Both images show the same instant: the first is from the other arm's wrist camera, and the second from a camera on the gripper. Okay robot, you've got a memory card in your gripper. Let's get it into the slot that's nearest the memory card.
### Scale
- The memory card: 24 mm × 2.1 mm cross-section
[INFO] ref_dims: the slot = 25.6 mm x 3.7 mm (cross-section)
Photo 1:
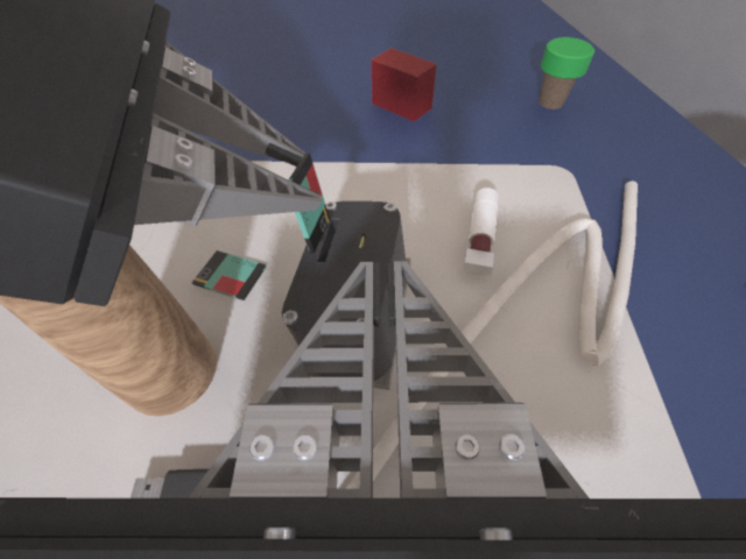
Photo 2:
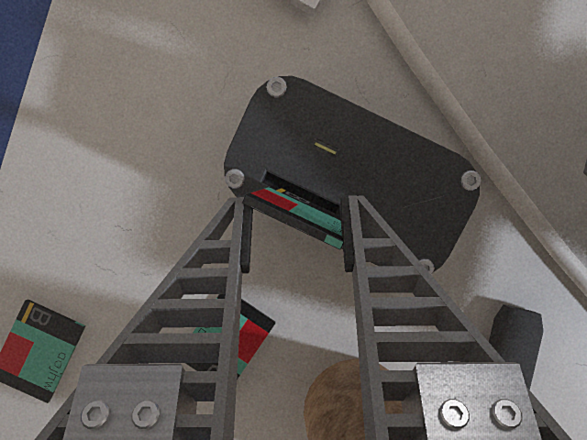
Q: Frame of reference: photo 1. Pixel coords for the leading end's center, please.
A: (320, 235)
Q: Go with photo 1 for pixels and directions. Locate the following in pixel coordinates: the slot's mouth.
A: (328, 239)
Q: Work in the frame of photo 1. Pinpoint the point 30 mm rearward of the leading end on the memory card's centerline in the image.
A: (299, 172)
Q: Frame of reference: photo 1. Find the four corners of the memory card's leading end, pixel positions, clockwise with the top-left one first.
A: (325, 219), (330, 219), (314, 253), (309, 253)
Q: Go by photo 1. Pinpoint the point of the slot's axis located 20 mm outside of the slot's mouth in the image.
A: (317, 205)
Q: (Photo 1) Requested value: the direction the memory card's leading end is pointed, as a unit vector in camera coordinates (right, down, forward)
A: [0.18, 0.73, 0.66]
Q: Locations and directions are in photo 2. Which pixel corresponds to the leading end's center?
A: (311, 206)
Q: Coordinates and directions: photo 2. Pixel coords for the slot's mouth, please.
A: (303, 195)
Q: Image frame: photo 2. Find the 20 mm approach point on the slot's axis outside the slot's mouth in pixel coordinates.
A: (304, 202)
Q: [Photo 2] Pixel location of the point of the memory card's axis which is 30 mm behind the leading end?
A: (293, 220)
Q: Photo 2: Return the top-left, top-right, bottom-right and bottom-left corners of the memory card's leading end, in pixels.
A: (274, 185), (351, 220), (348, 227), (272, 191)
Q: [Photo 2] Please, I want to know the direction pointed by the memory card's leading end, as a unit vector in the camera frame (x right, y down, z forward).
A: [0.19, -0.13, 0.97]
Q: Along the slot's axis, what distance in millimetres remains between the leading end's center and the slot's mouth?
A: 6 mm
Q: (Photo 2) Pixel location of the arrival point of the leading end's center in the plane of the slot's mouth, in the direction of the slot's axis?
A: (310, 204)
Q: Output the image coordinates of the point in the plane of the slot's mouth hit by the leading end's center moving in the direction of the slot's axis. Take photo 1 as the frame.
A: (323, 244)
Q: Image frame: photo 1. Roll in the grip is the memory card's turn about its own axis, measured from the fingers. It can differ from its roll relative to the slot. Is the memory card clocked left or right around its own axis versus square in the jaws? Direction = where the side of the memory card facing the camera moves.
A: left
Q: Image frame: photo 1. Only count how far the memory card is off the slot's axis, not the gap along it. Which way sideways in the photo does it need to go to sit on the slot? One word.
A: right
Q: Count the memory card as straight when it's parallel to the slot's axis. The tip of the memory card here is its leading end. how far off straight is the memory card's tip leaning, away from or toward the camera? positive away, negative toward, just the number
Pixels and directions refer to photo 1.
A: -9°
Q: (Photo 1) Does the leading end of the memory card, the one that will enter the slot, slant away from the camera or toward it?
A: toward
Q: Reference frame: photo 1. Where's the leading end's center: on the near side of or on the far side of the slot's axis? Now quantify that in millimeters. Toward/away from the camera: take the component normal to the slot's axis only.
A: near side, 2 mm
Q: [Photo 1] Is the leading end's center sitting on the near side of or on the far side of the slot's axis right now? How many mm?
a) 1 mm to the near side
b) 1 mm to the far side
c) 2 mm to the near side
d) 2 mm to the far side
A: c
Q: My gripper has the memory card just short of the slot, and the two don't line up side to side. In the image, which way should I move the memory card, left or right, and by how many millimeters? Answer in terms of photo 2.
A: Left, 2 mm
